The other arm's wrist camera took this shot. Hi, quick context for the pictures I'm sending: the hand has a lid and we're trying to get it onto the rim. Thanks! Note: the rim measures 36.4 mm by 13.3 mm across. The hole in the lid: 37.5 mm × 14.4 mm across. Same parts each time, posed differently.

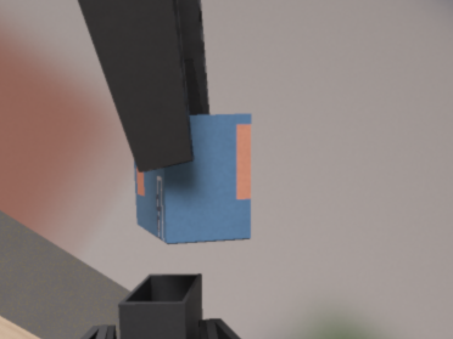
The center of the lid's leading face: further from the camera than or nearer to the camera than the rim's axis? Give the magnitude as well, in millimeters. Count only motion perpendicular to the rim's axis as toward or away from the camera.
4 mm further
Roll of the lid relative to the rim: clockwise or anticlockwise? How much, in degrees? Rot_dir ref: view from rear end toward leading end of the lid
19° anticlockwise
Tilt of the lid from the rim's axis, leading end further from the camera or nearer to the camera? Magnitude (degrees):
1° further
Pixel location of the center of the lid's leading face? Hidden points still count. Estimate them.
(186, 231)
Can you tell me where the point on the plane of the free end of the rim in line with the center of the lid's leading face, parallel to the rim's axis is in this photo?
(188, 283)

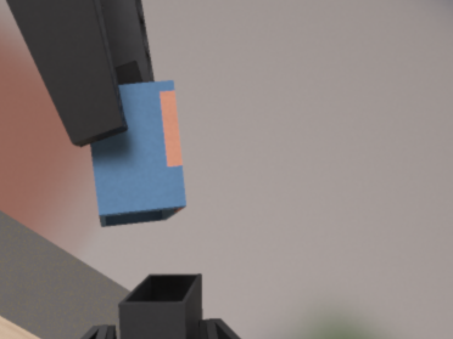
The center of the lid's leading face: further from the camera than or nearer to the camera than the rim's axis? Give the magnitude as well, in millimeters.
3 mm further
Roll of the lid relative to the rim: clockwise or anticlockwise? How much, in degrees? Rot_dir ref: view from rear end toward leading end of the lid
14° anticlockwise
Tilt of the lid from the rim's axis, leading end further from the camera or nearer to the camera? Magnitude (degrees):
7° nearer
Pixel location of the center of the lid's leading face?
(138, 218)
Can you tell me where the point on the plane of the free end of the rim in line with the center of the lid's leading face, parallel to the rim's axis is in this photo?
(141, 285)

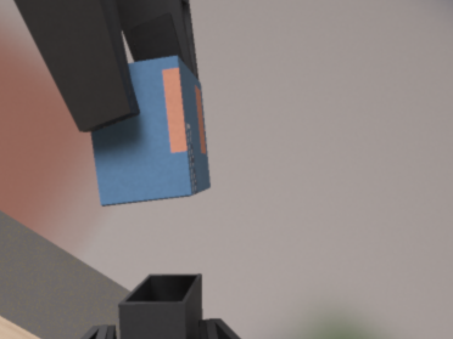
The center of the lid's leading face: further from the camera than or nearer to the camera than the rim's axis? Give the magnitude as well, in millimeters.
3 mm nearer
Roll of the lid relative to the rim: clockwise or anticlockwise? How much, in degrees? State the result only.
0°
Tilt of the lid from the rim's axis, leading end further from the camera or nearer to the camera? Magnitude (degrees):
1° nearer
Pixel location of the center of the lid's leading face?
(162, 196)
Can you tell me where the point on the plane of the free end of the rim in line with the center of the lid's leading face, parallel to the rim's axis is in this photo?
(166, 289)
